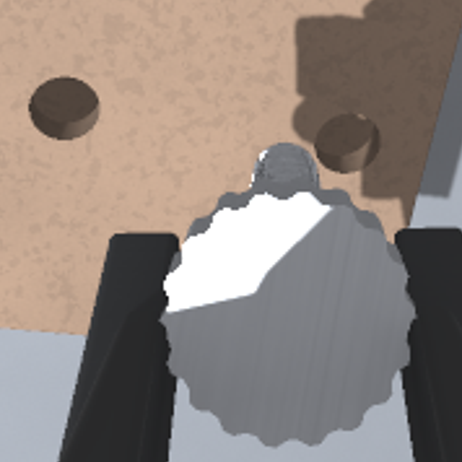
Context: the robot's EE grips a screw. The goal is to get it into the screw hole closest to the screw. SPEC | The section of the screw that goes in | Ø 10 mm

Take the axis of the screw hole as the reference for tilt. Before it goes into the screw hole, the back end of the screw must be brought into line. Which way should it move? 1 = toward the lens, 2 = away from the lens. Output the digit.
2
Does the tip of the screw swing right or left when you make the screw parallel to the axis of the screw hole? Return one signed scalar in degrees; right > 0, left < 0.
-1
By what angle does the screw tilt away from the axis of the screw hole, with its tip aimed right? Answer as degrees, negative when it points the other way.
1
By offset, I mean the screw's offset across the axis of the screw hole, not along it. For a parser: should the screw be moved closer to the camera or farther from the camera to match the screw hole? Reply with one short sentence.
It should be moved farther from the camera.
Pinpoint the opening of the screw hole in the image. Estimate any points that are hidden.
(347, 143)
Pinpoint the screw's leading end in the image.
(285, 173)
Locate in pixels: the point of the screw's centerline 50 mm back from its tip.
(286, 267)
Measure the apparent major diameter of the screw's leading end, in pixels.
63 px
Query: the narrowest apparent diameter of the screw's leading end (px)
63 px
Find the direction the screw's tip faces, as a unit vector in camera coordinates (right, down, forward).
[0.00, 0.00, 1.00]
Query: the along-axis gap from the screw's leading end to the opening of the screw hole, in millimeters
20 mm
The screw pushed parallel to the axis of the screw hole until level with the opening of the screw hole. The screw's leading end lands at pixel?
(270, 114)
